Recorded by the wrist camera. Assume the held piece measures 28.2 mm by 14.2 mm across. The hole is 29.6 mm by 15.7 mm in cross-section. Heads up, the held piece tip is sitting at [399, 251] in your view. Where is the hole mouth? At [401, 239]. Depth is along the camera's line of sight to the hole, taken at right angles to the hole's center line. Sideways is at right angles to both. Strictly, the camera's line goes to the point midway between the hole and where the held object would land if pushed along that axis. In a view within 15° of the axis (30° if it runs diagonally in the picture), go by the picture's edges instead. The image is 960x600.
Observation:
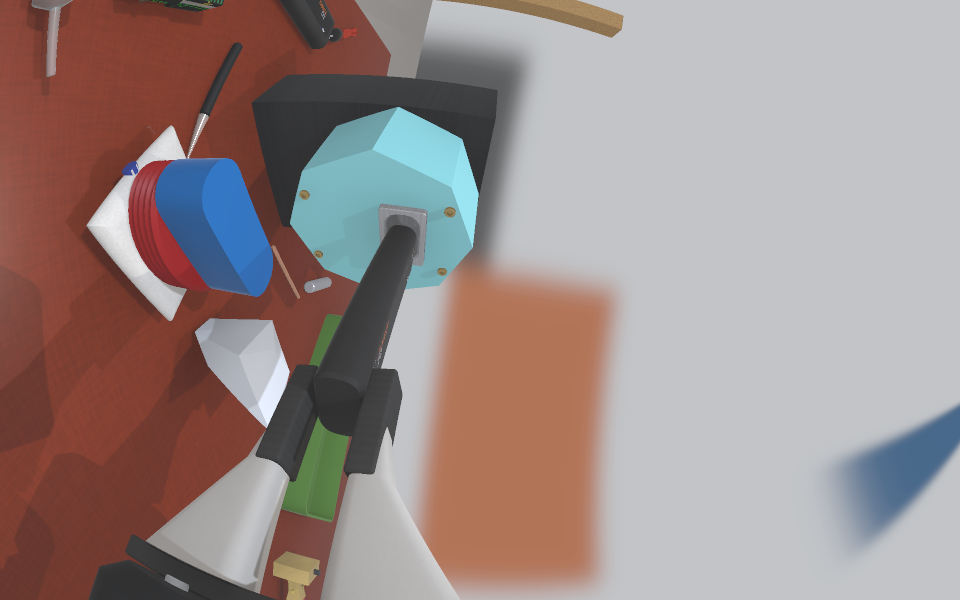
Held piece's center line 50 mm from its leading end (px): [374, 313]
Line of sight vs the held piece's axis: 29°
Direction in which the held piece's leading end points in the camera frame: [0.00, -0.57, 0.83]
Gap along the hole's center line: 5.1 mm
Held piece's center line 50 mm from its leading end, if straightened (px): [375, 342]
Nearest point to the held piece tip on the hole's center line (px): [399, 246]
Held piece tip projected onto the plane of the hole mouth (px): [401, 243]
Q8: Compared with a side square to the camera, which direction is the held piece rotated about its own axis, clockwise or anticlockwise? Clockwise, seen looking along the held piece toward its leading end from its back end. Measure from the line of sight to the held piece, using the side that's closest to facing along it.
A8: Anticlockwise
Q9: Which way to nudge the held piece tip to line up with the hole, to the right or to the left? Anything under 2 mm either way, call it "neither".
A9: neither
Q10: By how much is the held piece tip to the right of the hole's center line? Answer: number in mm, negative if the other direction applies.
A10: 0.7
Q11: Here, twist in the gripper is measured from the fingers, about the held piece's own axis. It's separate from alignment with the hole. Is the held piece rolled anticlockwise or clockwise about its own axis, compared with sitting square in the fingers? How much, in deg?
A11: Clockwise, 14°
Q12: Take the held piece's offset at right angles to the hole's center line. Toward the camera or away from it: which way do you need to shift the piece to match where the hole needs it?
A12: Toward
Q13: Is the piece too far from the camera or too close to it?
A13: Too far from the camera, by 3.0 mm.
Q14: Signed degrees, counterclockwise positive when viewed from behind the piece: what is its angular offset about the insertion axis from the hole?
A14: -4
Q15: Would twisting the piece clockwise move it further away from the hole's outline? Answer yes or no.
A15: Yes
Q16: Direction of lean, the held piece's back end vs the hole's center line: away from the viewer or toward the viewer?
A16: Toward
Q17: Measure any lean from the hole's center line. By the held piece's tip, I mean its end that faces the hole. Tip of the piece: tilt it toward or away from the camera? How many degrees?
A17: Toward, 19°
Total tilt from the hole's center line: 20°
